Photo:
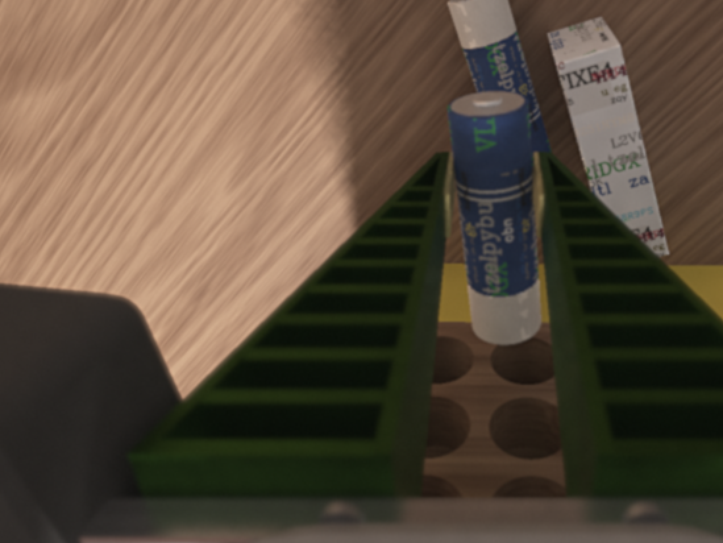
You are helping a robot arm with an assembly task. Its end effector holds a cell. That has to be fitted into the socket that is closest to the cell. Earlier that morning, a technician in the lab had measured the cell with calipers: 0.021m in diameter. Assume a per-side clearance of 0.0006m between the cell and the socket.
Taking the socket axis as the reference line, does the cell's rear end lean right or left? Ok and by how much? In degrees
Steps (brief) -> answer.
Tip at x=506, y=323
50 mm back along its center line: x=493, y=173
If it were straight, that would be at x=508, y=173
The difference has a component of 15.2 px left
At about 3.7 px/mm, that's 15.2 / 3.7 = 4.1 mm
Its rear end leans asin(4.1 / 50) = 5° that way, so its tip points right
Answer: 5° left
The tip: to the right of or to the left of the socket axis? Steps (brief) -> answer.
Tip at x=506, y=323, socket at x=525, y=359
Gap along the axis ≈ 13.4 mm
Pushed straight in, it lands at x=506, y=357
Its miss has a component of 19.6 px left
Scale that way ≈ 3.21 px/mm
Offset = 19.6 / 3.21 = 6.1 mm
Answer: Left
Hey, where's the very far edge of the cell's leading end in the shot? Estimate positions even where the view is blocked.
x=507, y=302
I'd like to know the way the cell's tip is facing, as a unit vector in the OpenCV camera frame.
[0.08, 0.90, 0.43]
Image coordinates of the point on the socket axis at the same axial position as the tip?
x=526, y=325
